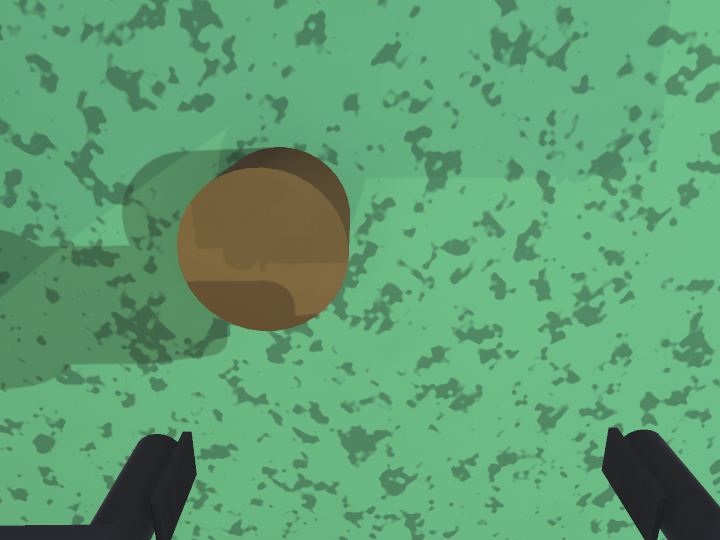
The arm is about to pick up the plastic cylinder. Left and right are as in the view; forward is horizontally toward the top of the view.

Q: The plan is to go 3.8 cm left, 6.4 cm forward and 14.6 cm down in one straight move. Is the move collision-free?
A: No.
